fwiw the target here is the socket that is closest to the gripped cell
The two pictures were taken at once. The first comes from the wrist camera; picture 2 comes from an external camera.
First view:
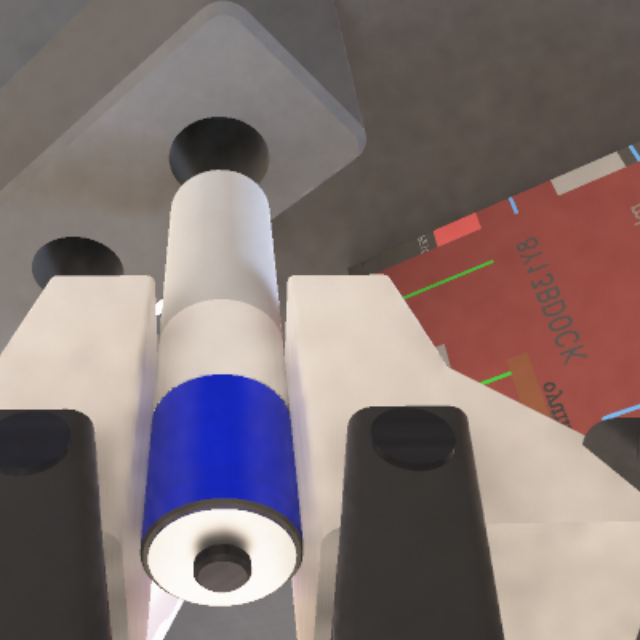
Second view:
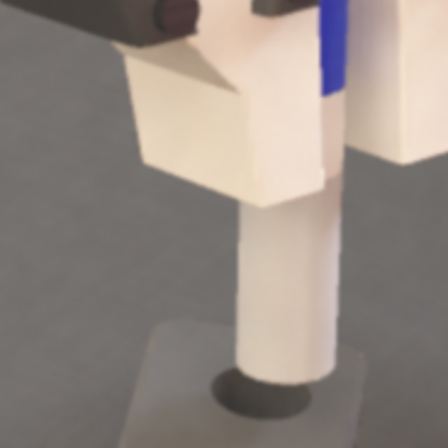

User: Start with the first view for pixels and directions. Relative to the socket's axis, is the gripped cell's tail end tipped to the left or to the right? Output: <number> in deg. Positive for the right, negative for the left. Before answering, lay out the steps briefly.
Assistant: Tip at (220, 211)
30 mm back along its center line: (221, 407)
If it were straight, that would be at (220, 442)
The difference has a component of 1.1 px to the right
At about 12.7 px/mm, that's 1.1 / 12.7 = 0.1 mm
Its tail end leans asin(0.1 / 30) = 0° that way
Answer: 0
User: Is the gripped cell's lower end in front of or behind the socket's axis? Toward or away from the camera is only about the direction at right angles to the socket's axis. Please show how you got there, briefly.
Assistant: The first view: tip at (220, 211), socket at (219, 159)
The second view: tip at (285, 364), socket at (260, 392)
Let g be the gap along the axis, d the offset away from the first view's camera, and s the offset to the right in the first view
s ≈ 0.1 mm
In the first view it looks 5.5 mm out along the axis: 0.57 g + 0.82 d = 5.5
In the second view it looks 3.3 mm out along the axis: 0.85 g - 0.39 d + 0.36 s = 3.3
Solving: g = 5.2 mm, d = 3.1 mm
Answer: Behind
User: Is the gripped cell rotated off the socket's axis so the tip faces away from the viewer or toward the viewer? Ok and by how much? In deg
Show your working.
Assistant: Tip at (220, 211)
30 mm back along its center line: (221, 407)
If it were straight, that would be at (220, 442)
The difference has a component of 32.6 px toward the viewer
At about 8.0 px/mm, that's 32.6 / 8.0 = 4.1 mm
Its tail end leans asin(4.1 / 30) = 8° that way, so its tip points away from the viewer
Answer: Away, 8 degrees
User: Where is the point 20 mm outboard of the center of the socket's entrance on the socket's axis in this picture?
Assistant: (219, 284)
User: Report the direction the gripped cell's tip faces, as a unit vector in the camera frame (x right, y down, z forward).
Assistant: [-0.04, -0.53, 0.85]
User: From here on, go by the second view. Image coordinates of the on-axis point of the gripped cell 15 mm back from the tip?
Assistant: (289, 235)
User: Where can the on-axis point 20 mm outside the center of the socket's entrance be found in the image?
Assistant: (281, 232)
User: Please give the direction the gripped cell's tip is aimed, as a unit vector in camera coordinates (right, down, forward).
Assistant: [-0.01, 0.90, 0.44]
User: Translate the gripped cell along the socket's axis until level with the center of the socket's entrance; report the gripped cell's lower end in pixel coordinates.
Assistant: (279, 406)
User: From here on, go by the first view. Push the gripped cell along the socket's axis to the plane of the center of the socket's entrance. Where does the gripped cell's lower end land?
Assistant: (220, 182)
